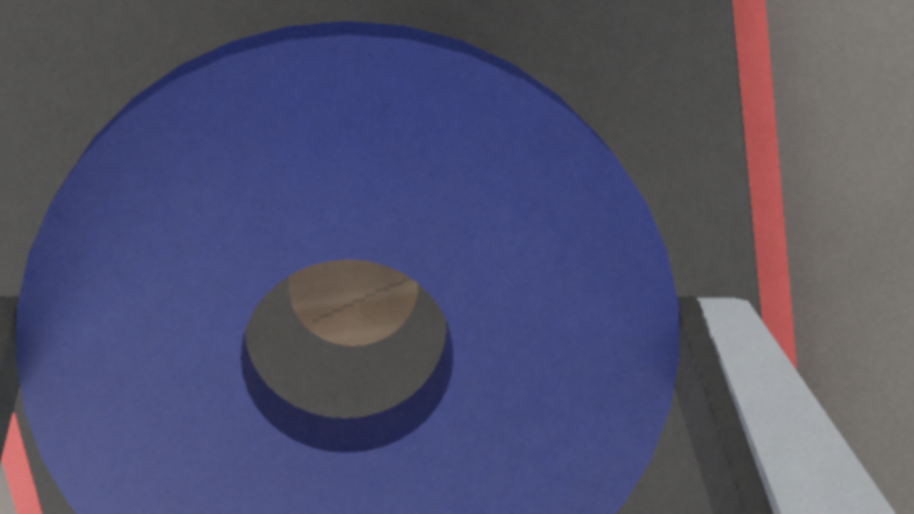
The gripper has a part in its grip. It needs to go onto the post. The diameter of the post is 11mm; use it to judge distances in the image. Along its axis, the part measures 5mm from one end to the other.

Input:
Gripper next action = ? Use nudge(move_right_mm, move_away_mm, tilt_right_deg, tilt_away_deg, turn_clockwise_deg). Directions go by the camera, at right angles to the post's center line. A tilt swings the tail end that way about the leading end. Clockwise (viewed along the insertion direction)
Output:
nudge(0.8, -0.9, 0, 0, 0)
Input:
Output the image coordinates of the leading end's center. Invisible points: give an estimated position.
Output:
(345, 327)
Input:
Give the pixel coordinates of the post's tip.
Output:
(353, 287)
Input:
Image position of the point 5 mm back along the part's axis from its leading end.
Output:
(347, 358)
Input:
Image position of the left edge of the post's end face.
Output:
(289, 290)
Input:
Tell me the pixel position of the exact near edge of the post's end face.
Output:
(349, 227)
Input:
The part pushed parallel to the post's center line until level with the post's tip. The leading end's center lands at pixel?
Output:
(343, 297)
